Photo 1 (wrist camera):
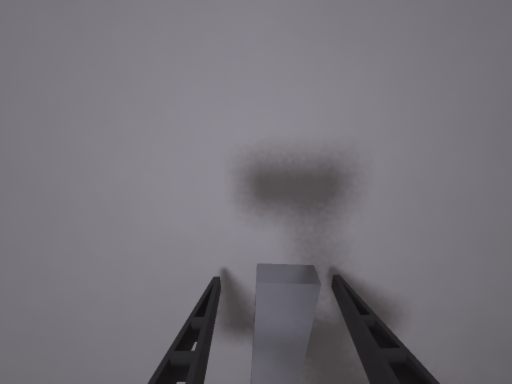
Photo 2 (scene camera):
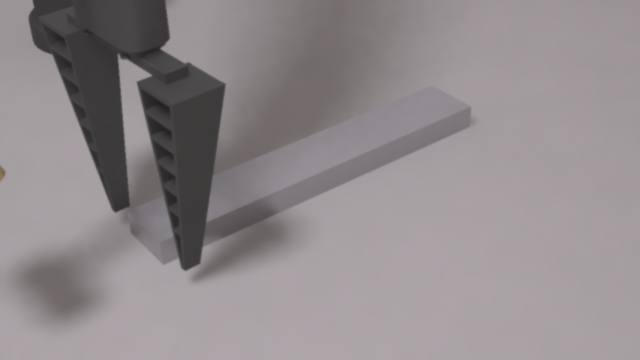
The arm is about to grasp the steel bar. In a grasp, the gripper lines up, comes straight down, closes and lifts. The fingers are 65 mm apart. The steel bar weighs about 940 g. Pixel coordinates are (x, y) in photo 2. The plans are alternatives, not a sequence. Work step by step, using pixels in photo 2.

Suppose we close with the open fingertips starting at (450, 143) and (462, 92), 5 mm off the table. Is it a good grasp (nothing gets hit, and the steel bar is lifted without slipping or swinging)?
Way in: clear.
The fingers overlap it by 10 mm from their tips.
They meet a corner or a slope.
That's too steep for friction to hold.
Answer: No.

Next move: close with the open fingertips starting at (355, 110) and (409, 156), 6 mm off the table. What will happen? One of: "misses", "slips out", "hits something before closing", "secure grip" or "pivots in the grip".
Way in: clear.
The fingers overlap it by 9 mm from their tips.
Width at the pads: 38 mm
Once gripped, the pads press on it about 10° from head-on.
Weight: about 940 g
Center of mass: (312, 165), 57 mm horizontally from the middle of where it's gripped
That's more twist than the pads can resist.
Answer: pivots in the grip

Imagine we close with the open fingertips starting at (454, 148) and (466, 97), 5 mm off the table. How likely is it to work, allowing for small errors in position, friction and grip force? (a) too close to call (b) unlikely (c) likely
Way in: clear.
The fingers overlap it by 10 mm from their tips.
They meet a corner or a slope.
That's too steep for friction to hold.
Answer: b

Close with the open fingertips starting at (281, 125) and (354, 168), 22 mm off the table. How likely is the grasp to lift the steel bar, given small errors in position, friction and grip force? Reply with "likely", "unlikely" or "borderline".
Way in: clear.
Between the pads: nothing. They close 7 mm short of it.
Answer: unlikely

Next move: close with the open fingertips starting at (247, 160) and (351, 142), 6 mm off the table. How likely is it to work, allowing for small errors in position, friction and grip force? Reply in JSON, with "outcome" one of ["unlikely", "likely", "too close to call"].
Way in: a finger hits the steel bar at (348, 125).
Answer: {"outcome": "unlikely"}

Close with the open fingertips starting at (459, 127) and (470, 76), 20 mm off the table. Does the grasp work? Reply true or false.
Way in: clear.
Between the pads: nothing. They close 5 mm short of it.
Answer: false
